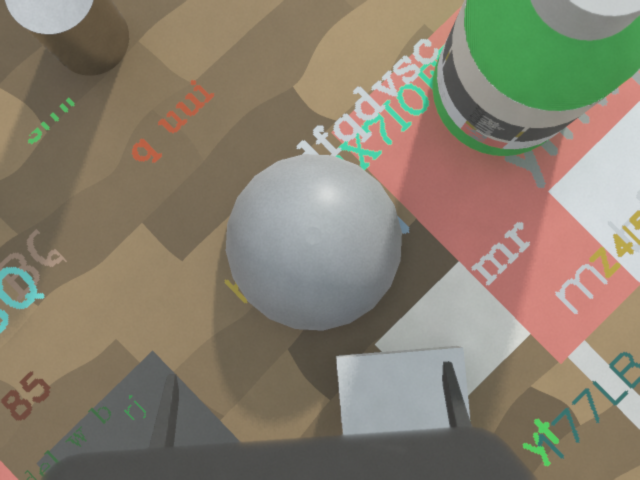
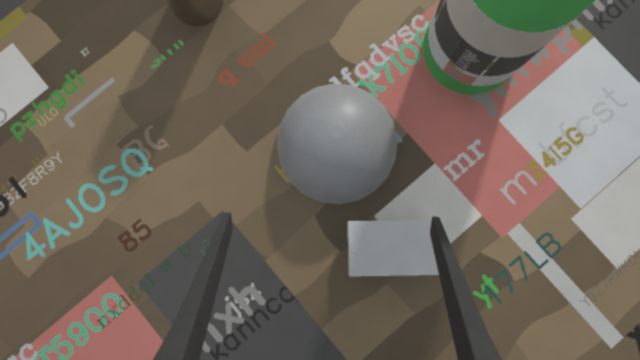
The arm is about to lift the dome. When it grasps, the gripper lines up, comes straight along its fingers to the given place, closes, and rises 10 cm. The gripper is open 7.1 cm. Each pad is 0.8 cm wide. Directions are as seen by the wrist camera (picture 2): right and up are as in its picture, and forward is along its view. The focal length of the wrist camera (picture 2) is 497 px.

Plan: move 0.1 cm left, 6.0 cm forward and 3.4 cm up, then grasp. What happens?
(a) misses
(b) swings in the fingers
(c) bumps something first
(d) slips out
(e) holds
e
